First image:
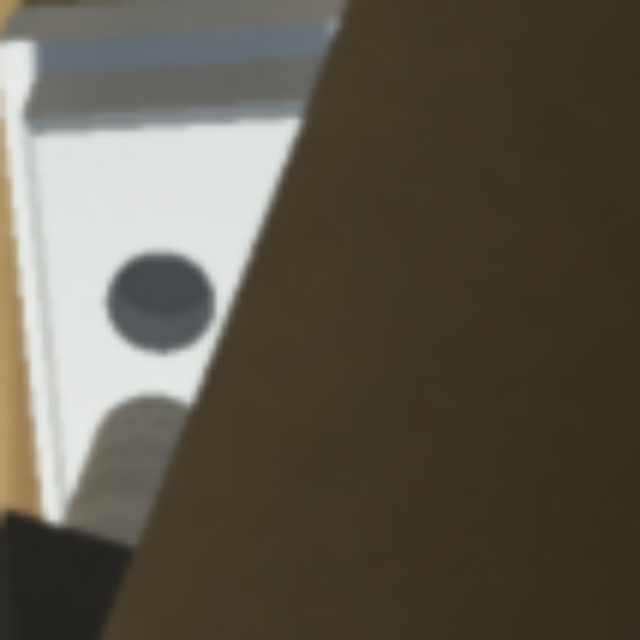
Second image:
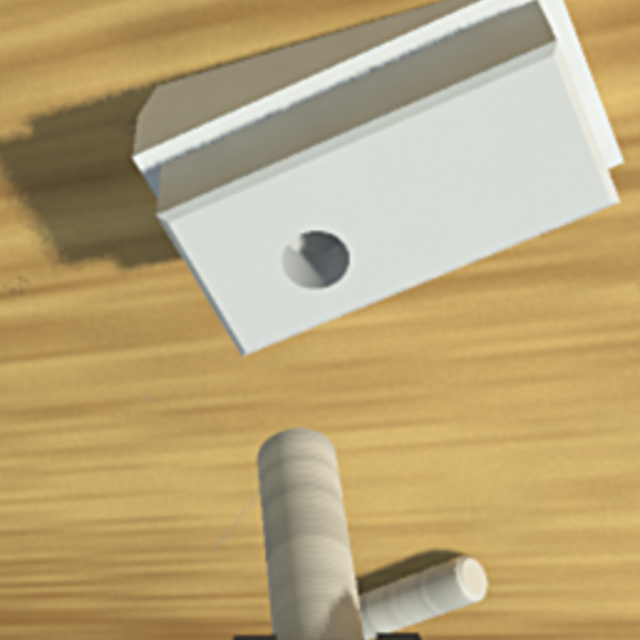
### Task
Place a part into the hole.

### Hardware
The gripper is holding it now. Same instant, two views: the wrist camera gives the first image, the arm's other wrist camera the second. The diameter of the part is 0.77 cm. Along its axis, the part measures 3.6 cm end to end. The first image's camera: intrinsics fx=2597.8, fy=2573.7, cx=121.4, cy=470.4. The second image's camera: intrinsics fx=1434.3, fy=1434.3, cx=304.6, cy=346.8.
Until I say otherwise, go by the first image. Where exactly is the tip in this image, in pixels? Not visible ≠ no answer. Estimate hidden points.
(157, 447)

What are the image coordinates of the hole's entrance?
(161, 302)

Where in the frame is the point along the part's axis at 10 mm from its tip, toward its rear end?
(135, 518)

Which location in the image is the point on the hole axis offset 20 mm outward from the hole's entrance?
(150, 403)

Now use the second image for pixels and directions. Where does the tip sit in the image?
(295, 452)

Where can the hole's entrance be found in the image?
(316, 260)

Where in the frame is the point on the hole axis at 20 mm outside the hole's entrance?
(324, 356)

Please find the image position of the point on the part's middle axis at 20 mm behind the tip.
(314, 608)

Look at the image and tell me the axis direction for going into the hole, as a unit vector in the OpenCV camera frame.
[-0.04, -0.56, 0.83]

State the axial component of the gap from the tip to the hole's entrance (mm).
36.0 mm

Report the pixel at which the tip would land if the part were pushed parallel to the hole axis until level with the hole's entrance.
(284, 262)

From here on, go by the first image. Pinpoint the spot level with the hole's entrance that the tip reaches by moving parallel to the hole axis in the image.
(175, 257)

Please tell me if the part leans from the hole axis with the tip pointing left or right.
Right

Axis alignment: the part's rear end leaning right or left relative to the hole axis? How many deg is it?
Left, 5°

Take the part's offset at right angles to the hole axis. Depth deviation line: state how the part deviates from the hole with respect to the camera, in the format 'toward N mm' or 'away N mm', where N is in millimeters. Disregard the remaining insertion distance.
toward 3.6 mm
